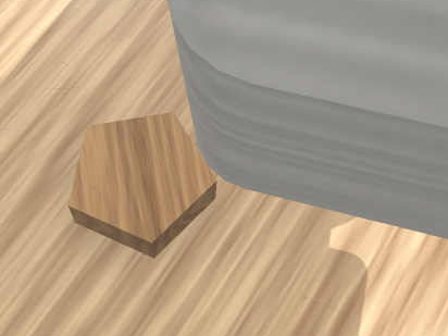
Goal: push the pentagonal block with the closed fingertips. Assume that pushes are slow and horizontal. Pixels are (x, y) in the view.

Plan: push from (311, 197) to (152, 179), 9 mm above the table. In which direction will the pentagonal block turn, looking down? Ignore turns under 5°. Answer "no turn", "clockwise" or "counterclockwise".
no turn
